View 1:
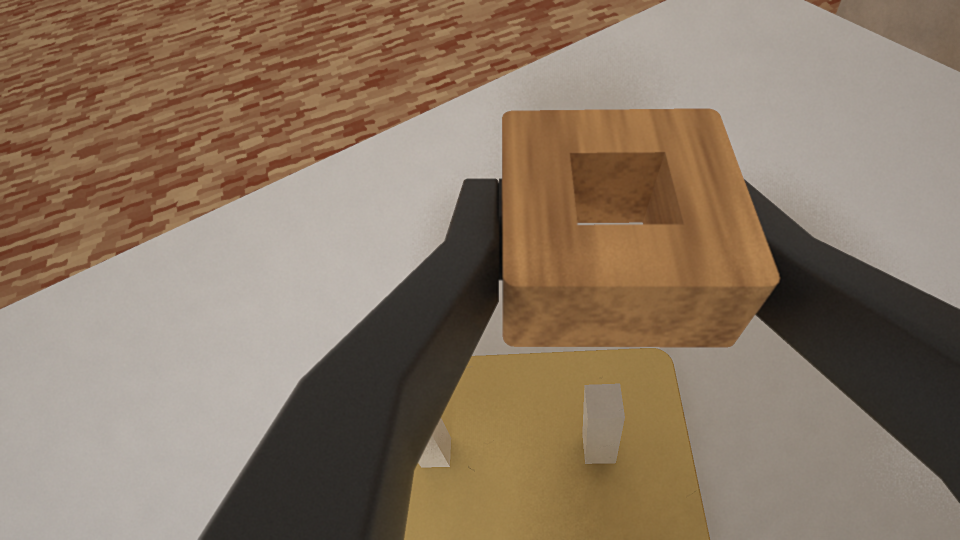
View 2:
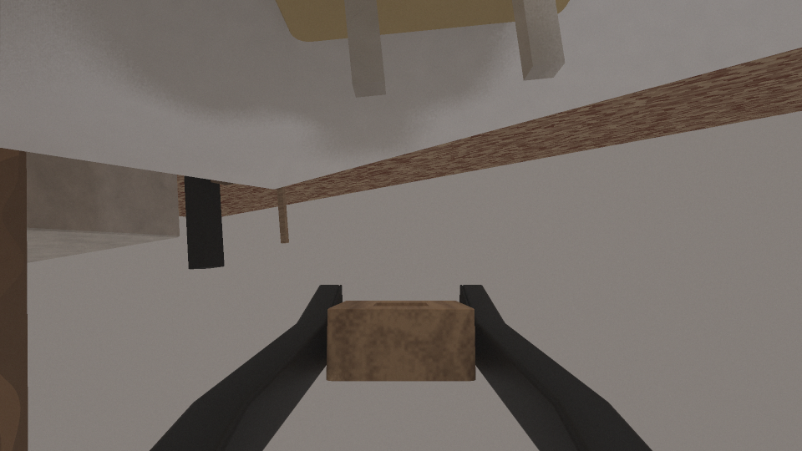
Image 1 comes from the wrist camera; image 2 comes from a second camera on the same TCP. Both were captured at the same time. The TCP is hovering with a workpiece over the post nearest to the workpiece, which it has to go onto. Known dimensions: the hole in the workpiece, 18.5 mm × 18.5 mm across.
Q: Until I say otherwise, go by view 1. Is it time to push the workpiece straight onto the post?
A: No. Swing the workpiece's back end 6.0 deg to the left, pivoting on its leading end. Move the workpiece 3.1 mm to the right. Then guide it straight on.

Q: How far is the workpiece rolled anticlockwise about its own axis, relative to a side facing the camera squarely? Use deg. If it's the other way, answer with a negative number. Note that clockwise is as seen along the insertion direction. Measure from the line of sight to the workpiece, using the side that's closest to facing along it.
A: 17.5
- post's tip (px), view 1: [604, 400]
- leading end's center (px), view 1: [606, 255]
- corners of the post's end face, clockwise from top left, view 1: [584, 384], [620, 383], [624, 417], [587, 418]
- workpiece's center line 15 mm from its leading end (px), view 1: [618, 208]
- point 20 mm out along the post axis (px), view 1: [607, 374]
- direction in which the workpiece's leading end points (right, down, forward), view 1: [0.03, 0.59, 0.81]
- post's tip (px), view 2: [369, 89]
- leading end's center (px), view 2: [400, 304]
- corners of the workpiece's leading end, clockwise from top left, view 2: [326, 308], [345, 300], [456, 300], [475, 308]
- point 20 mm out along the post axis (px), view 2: [375, 140]
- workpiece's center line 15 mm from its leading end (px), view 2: [400, 347]
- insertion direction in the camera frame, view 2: [-0.10, -0.99, 0.11]
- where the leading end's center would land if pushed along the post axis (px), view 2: [378, 87]
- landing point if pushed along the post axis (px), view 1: [594, 403]
